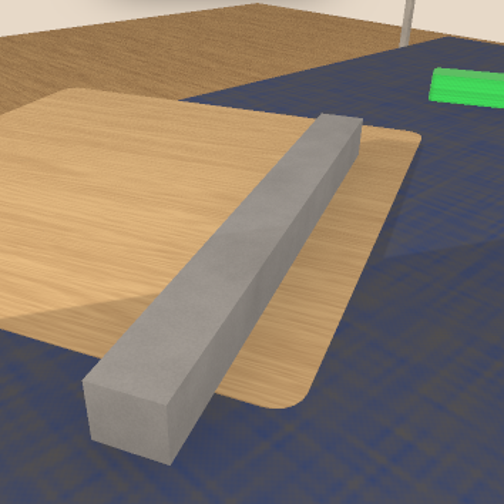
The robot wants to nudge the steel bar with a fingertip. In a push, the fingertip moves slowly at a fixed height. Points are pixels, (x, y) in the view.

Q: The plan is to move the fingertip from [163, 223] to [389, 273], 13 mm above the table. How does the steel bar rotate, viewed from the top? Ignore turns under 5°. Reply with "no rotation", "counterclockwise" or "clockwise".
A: counterclockwise
